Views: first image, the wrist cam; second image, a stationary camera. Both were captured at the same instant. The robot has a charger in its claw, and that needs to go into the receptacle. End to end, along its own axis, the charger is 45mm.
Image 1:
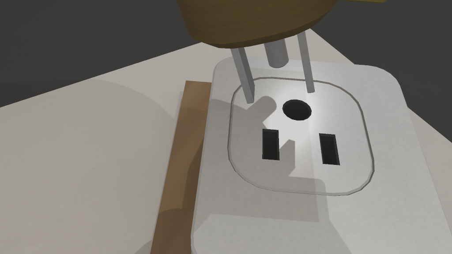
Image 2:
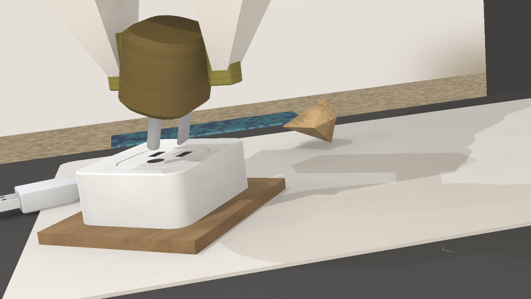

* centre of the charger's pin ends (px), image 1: (279, 77)
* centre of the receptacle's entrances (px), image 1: (298, 128)
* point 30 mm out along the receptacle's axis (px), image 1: (332, 11)
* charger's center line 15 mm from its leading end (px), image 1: (265, 16)
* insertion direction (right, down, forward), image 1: [-0.04, 0.66, 0.75]
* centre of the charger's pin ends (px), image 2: (161, 142)
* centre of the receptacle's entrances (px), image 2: (163, 157)
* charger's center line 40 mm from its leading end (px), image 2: (169, 42)
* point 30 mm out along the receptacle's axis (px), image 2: (153, 81)
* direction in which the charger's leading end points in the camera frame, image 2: [-0.14, 0.88, 0.46]
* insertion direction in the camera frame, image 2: [0.10, 0.97, 0.21]
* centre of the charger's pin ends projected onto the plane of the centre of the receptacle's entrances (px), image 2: (164, 162)
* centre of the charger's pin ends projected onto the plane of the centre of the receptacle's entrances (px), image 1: (274, 101)
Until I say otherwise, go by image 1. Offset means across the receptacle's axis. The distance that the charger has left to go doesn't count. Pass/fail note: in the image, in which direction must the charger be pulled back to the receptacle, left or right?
Right
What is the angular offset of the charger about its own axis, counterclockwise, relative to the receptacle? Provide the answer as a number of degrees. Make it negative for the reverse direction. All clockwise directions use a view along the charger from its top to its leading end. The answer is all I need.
0.0
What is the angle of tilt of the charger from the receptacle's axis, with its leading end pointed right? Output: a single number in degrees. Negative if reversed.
+20.3
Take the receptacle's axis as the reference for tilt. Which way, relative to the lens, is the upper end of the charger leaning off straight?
Away from the lens
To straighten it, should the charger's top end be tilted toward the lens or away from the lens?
Toward the lens, 4.5 degrees.
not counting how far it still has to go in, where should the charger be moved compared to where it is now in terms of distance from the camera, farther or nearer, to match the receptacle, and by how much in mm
nearer, 6.7 mm
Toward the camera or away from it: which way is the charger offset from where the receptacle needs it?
Away
